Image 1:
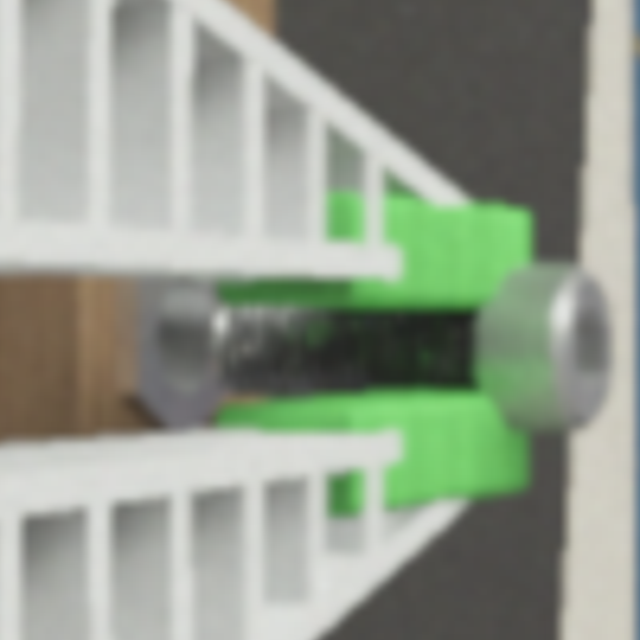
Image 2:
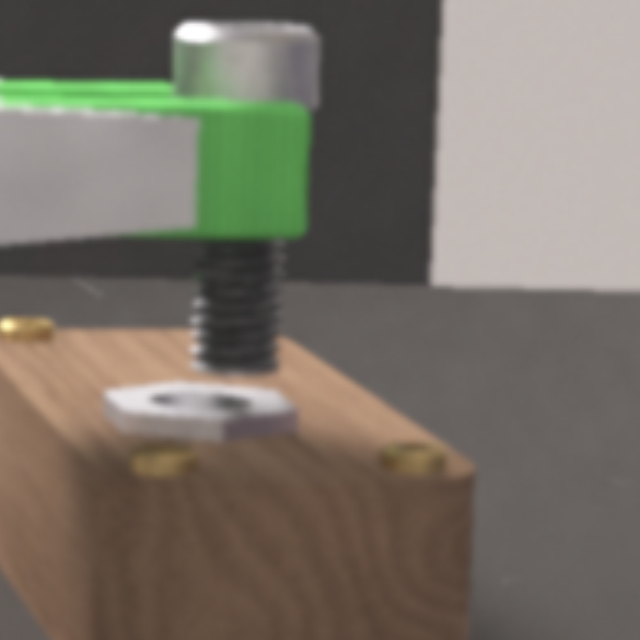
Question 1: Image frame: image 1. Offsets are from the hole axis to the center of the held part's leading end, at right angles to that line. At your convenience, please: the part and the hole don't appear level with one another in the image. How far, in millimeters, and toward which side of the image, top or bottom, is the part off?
Toward the bottom, 1 mm
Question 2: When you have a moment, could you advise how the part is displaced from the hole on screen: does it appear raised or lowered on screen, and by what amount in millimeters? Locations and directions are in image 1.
Lowered, 1 mm
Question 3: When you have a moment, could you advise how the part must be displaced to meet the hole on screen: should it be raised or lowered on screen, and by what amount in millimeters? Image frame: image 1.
Raised, 1 mm
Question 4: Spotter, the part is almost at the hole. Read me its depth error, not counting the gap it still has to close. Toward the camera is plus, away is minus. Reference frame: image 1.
-3 mm
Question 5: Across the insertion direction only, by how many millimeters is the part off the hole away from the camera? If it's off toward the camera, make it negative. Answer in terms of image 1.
+3 mm
